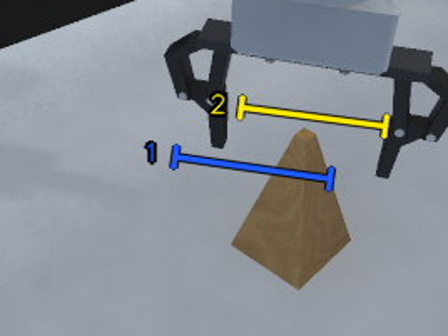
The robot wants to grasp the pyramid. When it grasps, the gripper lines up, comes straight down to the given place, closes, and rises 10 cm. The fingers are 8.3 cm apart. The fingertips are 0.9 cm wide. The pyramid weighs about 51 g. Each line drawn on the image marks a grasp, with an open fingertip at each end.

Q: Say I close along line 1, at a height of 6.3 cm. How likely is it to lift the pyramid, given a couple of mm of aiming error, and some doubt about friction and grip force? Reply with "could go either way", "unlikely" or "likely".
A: unlikely
